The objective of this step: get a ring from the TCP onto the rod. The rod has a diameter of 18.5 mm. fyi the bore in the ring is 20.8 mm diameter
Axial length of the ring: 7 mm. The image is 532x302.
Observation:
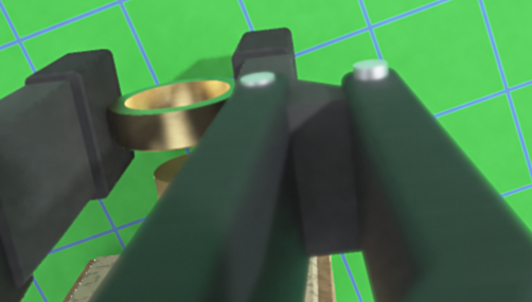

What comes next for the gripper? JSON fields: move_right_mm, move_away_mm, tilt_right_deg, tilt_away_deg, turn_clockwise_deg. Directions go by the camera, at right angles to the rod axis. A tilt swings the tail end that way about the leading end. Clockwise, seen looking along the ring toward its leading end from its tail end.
{"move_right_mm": 1.5, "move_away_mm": 1.0, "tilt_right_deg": 0, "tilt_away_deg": 0, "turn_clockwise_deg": 0}
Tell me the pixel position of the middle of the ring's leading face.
(184, 128)
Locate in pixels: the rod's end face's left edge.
(153, 173)
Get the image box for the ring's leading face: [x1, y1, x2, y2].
[116, 108, 250, 152]
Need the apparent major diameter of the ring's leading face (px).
136 px
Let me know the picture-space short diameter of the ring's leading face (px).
36 px
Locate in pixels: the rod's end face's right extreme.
(241, 157)
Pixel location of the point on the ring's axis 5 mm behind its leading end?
(180, 104)
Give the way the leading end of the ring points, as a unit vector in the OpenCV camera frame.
[0.12, 0.96, 0.27]
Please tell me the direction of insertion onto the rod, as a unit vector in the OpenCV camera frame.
[0.12, 0.96, 0.27]
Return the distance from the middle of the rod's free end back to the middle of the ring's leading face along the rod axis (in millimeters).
8.8 mm
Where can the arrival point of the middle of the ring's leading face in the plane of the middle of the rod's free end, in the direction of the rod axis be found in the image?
(191, 168)
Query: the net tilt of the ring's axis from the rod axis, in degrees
0°
